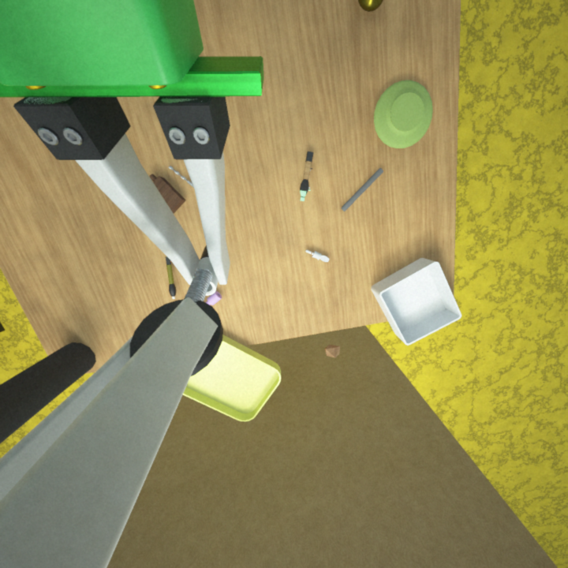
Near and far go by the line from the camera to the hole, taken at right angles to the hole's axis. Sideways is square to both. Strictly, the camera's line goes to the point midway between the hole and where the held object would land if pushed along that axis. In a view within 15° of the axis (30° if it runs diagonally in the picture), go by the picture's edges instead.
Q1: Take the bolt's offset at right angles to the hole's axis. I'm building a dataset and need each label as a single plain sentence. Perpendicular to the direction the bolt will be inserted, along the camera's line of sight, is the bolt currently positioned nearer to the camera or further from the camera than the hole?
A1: It is positioned nearer to the camera.
